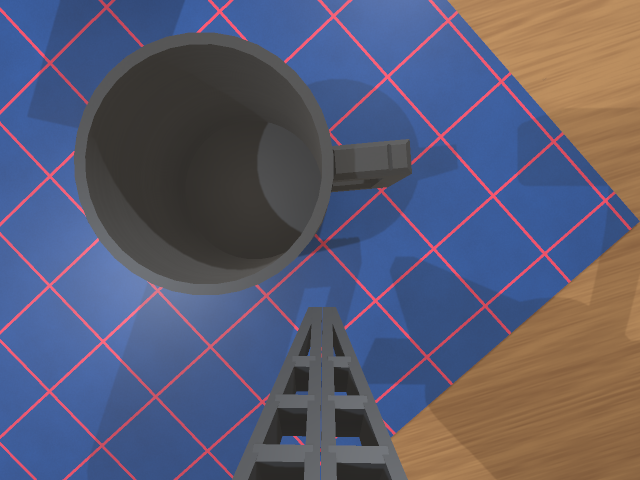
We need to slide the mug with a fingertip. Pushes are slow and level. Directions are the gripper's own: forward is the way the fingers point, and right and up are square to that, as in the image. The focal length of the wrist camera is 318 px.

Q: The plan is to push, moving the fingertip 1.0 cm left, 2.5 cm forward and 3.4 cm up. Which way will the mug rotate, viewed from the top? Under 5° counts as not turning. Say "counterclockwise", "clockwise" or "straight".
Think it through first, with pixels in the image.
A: The push goes from [322, 314] to [293, 187].
In the image, it goes mostly up.
The center of mass is at [253, 183]. Projected to the push's height, it's at [229, 169].
The push's line passes right of the center of mass.
Pushing up, right of the center of mass, turns it counterclockwise.
Answer: counterclockwise

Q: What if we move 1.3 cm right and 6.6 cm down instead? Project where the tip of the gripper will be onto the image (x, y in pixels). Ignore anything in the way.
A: [349, 404]

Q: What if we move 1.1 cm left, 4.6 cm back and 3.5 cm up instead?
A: [250, 412]

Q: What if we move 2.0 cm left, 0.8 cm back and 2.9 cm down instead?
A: [268, 379]

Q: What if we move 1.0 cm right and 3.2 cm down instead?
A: [345, 365]

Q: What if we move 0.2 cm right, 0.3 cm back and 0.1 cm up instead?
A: [329, 318]

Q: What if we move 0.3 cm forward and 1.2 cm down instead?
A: [321, 329]

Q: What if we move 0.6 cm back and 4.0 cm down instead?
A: [321, 389]

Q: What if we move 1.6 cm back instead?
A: [321, 358]
